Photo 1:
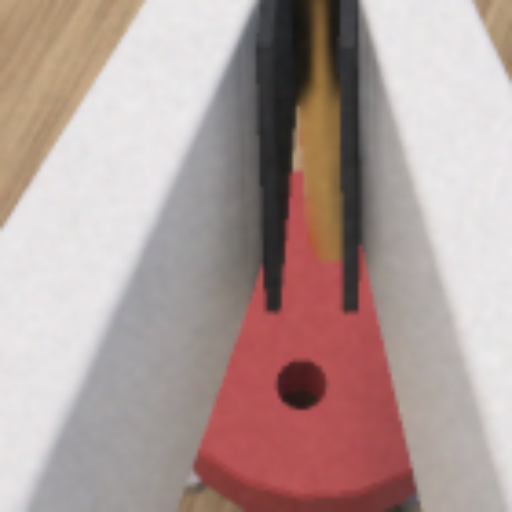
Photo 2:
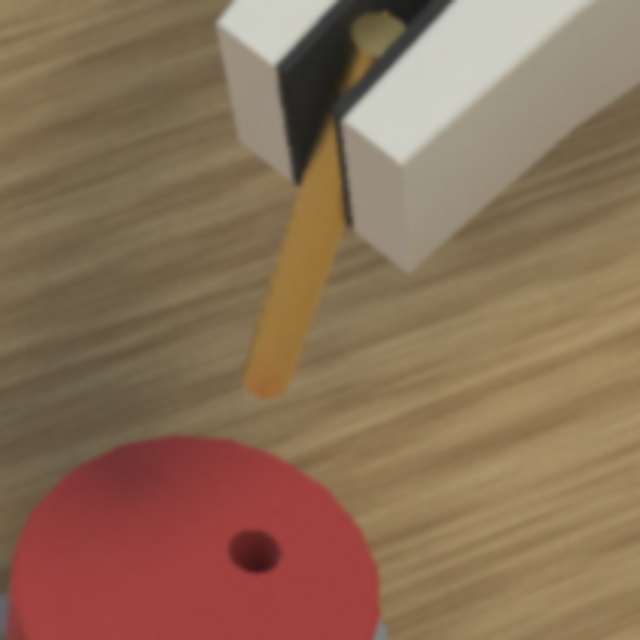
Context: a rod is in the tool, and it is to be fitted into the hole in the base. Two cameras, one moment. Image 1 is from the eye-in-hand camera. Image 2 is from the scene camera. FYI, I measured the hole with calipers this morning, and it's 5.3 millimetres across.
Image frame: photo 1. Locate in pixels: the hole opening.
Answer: (301, 384)

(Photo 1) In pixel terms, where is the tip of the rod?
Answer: (332, 239)

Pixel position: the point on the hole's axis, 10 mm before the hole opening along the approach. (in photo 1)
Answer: (304, 342)

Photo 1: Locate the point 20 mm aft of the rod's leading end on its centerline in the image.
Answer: (326, 131)

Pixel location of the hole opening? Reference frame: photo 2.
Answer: (254, 551)

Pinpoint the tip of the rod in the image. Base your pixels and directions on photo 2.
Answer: (265, 378)

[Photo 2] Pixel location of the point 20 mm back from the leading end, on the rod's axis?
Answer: (310, 244)

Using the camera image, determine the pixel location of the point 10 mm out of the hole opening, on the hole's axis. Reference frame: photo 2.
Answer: (269, 492)

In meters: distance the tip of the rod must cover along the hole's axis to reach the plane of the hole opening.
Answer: 0.0278 m

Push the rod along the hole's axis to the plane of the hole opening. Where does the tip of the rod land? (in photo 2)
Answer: (224, 551)

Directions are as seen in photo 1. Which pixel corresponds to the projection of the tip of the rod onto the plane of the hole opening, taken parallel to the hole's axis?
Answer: (322, 364)

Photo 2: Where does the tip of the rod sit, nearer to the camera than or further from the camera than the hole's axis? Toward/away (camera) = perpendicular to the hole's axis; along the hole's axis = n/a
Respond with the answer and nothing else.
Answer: Nearer

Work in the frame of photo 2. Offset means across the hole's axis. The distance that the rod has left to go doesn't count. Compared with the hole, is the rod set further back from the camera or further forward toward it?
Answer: Further forward

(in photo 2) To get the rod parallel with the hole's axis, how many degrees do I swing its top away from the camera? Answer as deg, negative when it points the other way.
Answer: 1.7

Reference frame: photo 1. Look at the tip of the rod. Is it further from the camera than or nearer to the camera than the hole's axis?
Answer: Further

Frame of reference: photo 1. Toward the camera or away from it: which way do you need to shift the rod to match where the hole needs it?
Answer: Toward
